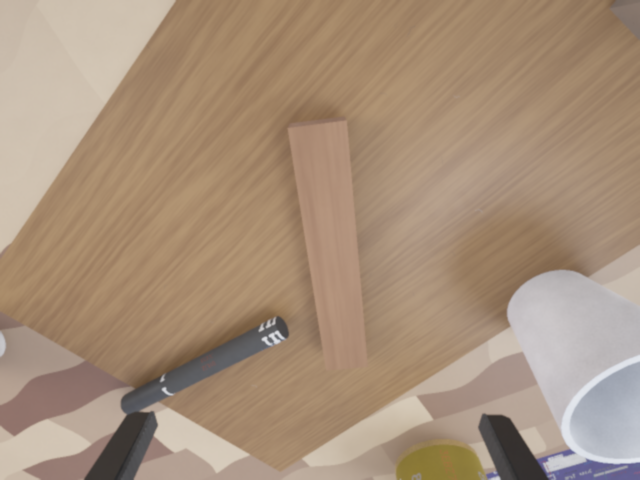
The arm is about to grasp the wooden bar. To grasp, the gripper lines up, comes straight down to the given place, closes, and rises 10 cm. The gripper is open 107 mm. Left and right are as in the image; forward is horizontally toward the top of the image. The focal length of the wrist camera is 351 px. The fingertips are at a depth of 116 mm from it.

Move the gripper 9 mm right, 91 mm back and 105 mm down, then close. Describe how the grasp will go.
The fingers miss it, and close on air.

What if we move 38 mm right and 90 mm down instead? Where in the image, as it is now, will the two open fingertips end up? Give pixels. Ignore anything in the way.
(290, 273) and (481, 275)

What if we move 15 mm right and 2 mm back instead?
(204, 422) and (524, 424)

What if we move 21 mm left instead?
(92, 417) and (415, 419)

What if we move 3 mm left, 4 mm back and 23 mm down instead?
(175, 372) and (445, 374)

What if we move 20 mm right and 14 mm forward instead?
(210, 388) and (550, 390)

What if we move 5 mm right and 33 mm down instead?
(202, 345) and (459, 347)

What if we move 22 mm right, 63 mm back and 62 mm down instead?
(264, 394) and (452, 395)

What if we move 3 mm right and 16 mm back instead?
(175, 447) and (480, 449)
